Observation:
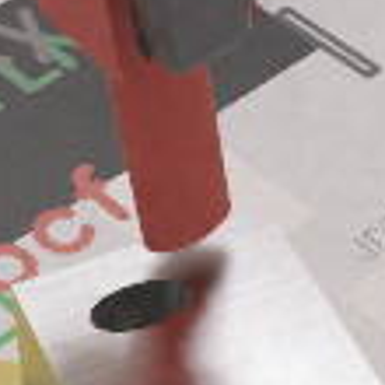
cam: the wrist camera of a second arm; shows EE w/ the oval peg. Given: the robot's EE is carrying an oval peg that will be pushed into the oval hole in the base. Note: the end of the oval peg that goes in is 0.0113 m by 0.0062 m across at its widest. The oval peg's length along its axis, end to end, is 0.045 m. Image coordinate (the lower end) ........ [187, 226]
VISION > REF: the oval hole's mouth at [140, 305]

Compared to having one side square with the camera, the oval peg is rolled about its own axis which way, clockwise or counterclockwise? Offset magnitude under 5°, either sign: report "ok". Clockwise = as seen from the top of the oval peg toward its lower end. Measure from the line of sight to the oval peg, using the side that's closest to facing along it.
counterclockwise
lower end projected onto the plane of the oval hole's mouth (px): [188, 252]
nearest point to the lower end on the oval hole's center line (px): [139, 279]

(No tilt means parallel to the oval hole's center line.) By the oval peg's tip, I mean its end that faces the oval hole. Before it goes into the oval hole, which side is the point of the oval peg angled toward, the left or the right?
It's angled toward the right.
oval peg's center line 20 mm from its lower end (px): [163, 98]

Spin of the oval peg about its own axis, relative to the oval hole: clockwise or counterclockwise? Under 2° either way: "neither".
counterclockwise

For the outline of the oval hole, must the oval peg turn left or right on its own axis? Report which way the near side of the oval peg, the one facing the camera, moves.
left
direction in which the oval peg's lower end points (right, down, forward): [0.08, 0.70, 0.71]
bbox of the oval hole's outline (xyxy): [89, 279, 190, 332]

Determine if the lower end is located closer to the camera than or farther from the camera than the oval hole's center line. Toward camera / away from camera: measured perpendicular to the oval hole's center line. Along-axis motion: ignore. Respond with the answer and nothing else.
farther

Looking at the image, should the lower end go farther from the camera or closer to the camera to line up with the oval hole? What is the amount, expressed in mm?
closer, 7.7 mm
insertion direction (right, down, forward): [-0.04, 0.72, 0.70]
